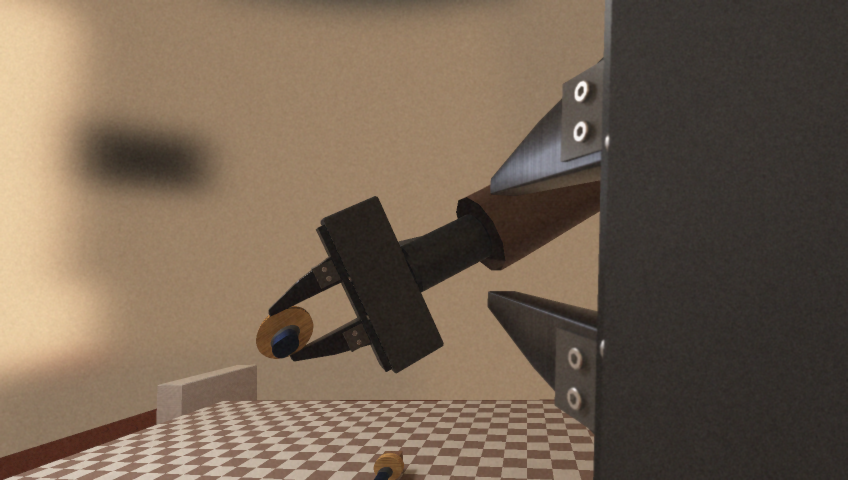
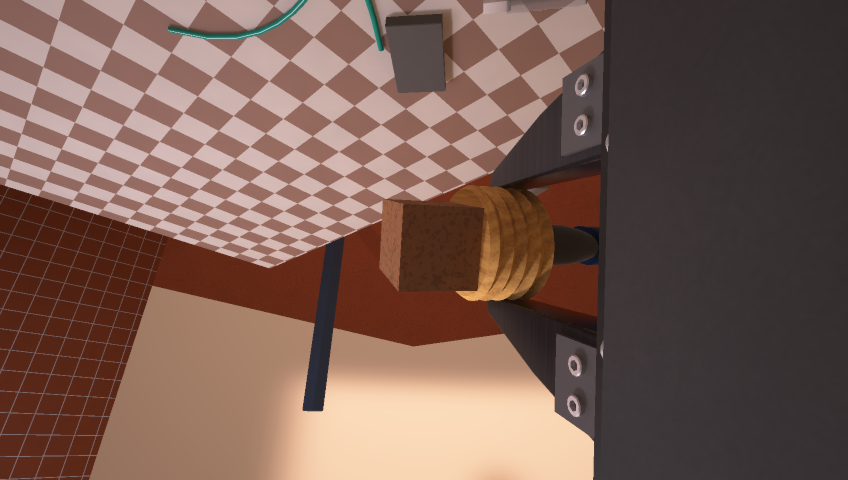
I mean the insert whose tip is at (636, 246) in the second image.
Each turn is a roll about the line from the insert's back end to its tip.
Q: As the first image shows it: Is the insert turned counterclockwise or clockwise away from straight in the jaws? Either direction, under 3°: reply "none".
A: counterclockwise
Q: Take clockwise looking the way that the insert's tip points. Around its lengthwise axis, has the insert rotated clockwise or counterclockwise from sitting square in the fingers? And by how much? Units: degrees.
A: 8° clockwise
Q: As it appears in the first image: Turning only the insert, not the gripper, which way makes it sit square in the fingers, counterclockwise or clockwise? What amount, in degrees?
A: 8° clockwise
